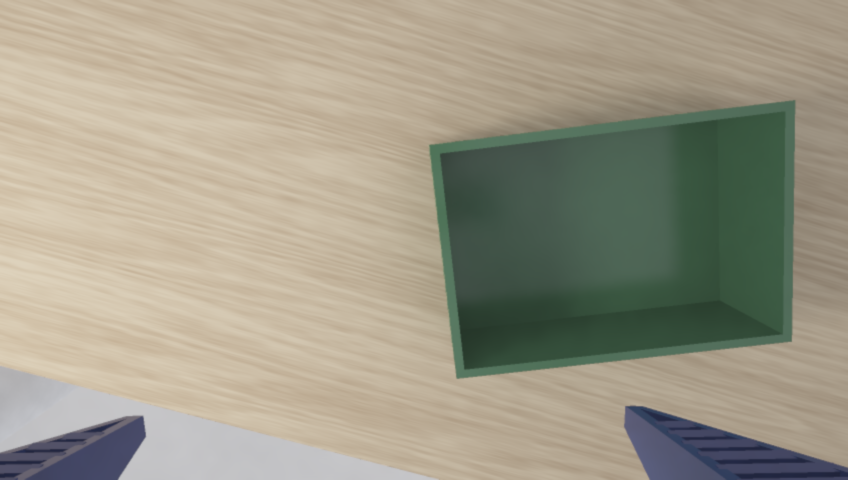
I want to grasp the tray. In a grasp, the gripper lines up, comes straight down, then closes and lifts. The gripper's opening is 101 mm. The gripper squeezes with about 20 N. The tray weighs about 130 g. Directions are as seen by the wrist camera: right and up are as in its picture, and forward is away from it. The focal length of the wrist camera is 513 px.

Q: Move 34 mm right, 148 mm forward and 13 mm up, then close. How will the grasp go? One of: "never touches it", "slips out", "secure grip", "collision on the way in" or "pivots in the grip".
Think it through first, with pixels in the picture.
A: Open fingertips: (373, 292) and (576, 288)
Their height above the table: 22 mm
Way in: clear.
The fingers overlap it by 30 mm from their tips.
Width at the pads: 5 mm
Once gripped, the pads press on it head-on.
Weight: about 130 g
Center of mass: (592, 233), 76 mm horizontally from the middle of where it's gripped
The pads can hold that.
Answer: secure grip
